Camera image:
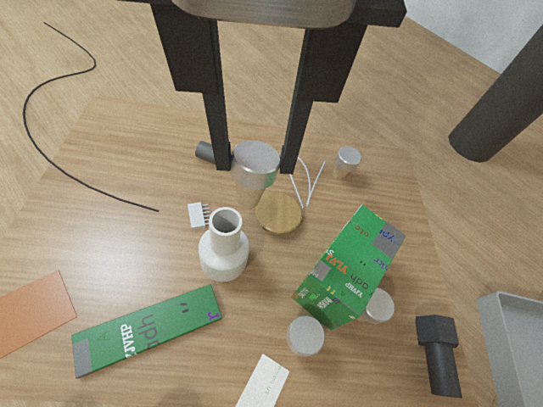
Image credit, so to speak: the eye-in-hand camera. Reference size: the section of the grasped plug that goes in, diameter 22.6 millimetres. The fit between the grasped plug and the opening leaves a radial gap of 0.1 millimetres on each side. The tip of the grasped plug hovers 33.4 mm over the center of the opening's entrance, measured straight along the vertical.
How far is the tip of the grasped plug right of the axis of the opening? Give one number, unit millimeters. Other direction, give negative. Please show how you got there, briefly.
Tip at (247, 200), opening at (225, 220)
Gap along the axis ≈ 33.4 mm
Pushed straight in, it lands at (243, 221)
Its miss has a component of 18.1 px right
Scale that way ≈ 1.19 px/mm
Offset = 18.1 / 1.19 = 15.2 mm
Answer: 15.2
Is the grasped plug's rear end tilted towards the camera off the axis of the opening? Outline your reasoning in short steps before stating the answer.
Tip at (247, 200)
30 mm back along its center line: (253, 171)
If it were straight, that would be at (251, 175)
The difference has a component of 5.0 px away from the camera
At about 1.17 px/mm, that's 5.0 / 1.17 = 4.3 mm
Its rear end leans asin(4.3 / 30) = 8° that way, so its tip points towards the camera
Answer: no
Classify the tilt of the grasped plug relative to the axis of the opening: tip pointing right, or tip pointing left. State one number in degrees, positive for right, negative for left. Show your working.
Tip at (247, 200)
30 mm back along its center line: (253, 171)
If it were straight, that would be at (251, 175)
The difference has a component of 2.0 px right
At about 1.5 px/mm, that's 2.0 / 1.5 = 1.3 mm
Its rear end leans asin(1.3 / 30) = 2° that way, so its tip points left
Answer: -2
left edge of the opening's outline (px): (212, 219)
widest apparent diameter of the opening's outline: 27 px
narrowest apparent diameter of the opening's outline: 24 px
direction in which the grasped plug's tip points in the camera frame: [-0.22, 0.63, 0.74]
